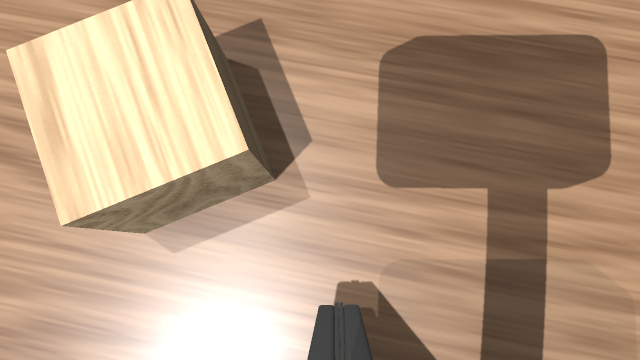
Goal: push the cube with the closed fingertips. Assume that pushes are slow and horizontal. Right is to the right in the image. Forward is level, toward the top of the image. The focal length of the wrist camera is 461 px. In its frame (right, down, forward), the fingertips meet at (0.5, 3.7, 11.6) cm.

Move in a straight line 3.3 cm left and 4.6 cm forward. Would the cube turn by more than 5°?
Yes.
